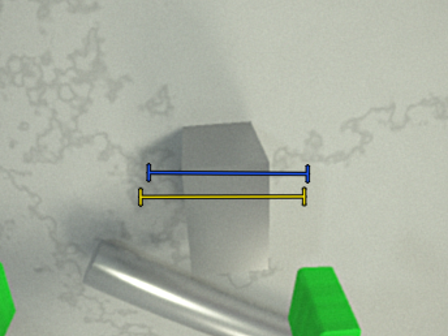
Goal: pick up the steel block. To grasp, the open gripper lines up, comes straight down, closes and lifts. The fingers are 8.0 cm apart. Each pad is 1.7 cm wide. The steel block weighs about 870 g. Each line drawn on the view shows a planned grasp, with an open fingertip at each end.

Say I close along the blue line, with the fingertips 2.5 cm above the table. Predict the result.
It's held firmly, and lifts cleanly.
